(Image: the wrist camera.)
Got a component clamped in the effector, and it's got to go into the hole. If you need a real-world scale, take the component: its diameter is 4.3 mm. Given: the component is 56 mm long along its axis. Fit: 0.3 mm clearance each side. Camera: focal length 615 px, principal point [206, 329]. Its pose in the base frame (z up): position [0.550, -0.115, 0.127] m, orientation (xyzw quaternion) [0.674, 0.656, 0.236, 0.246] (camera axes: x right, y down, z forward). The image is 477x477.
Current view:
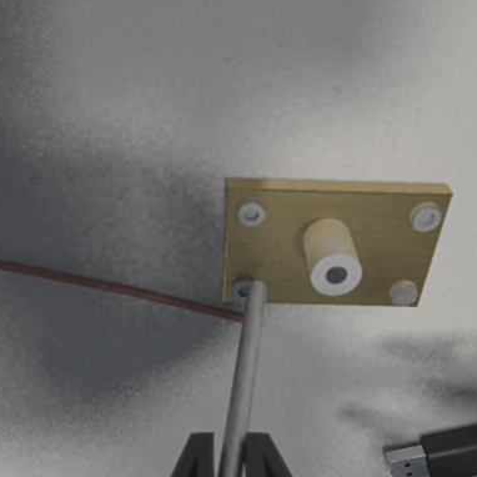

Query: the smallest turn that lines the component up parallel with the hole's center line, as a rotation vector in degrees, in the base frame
[-9, -6, 0]

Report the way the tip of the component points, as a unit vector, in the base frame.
[-0.11, 0.15, -0.98]

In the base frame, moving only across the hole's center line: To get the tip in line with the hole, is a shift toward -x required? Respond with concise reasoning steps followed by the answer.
Move to the right ≈ 17.6 mm, along [-0.21, 0.98, 0.00]
Move further from the camera ≈ 2.0 mm, along [0.98, 0.21, 0.00]
x: 17.6 × -0.21 + 2.0 × 0.98 = -1.7 mm
Answer: yes

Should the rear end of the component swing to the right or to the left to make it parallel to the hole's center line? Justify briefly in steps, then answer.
Tip at [257, 287]
30 mm back along its center line: [242, 391]
If it were straight, that would be at [267, 381]
The difference has a component of 27.3 px to the left
At about 5.27 px/mm, that's 27.3 / 5.27 = 5.2 mm
Its rear end leans asin(5.2 / 30) = 10° that way, so its tip points to the right
Answer: right

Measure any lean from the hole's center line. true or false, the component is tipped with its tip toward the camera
true

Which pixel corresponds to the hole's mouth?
[336, 275]

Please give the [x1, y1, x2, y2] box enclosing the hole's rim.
[325, 266, 347, 284]

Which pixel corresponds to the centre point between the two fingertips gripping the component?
[229, 443]

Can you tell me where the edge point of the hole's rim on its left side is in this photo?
[325, 277]

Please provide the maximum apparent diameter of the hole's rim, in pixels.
23

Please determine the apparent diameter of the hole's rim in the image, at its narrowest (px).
18

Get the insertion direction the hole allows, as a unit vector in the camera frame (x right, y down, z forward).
[0.00, -0.64, 0.77]

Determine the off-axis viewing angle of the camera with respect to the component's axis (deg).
42

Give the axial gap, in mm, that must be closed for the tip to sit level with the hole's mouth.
1.4 mm

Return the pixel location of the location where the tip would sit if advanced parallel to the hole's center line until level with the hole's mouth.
[257, 283]

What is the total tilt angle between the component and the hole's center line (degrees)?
11
